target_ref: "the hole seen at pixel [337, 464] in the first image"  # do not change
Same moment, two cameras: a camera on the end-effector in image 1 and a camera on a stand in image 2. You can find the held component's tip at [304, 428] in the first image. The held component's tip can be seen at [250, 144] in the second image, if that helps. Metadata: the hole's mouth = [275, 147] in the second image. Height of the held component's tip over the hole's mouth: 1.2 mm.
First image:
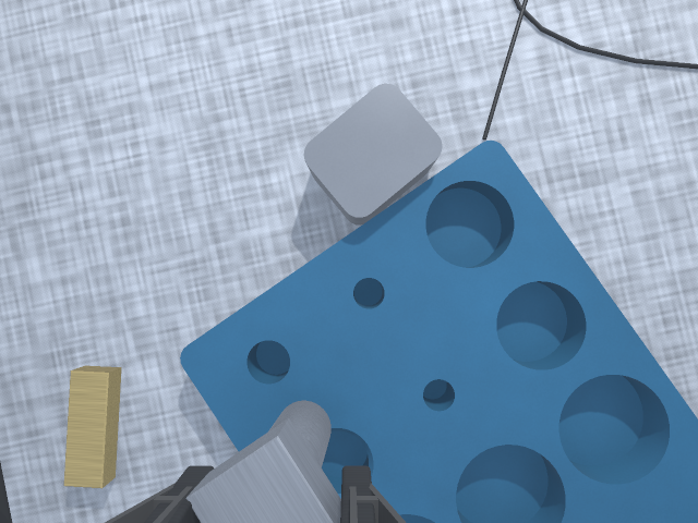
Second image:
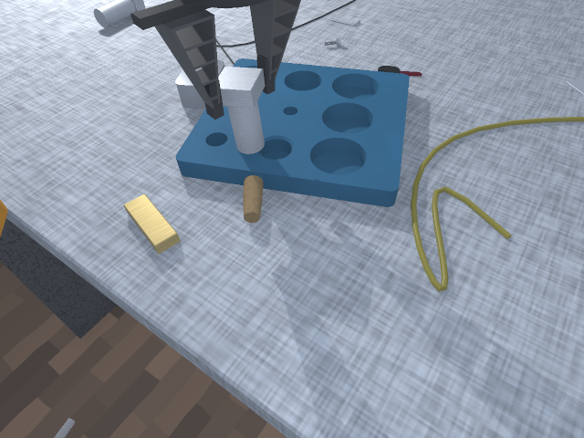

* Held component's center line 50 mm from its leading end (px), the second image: [239, 91]
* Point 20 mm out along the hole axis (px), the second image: [274, 127]

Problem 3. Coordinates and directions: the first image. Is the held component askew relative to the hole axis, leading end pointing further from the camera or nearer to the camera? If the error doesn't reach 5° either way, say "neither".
neither
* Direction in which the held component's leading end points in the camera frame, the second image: [0.08, 0.65, 0.76]
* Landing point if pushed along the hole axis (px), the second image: [250, 146]
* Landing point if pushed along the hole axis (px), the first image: [304, 427]
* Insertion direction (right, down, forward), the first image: [0.03, 0.02, 1.00]
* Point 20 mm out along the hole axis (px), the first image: [334, 492]
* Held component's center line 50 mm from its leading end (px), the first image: [272, 494]

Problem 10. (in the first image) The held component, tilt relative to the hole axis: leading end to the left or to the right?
Right

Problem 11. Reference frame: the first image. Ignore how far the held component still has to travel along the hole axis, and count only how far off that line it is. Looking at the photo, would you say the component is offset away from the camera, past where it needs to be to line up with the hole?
No

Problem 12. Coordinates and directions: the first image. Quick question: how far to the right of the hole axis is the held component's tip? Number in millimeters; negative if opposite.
-17.0

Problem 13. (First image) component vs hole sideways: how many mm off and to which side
17.0 mm, left
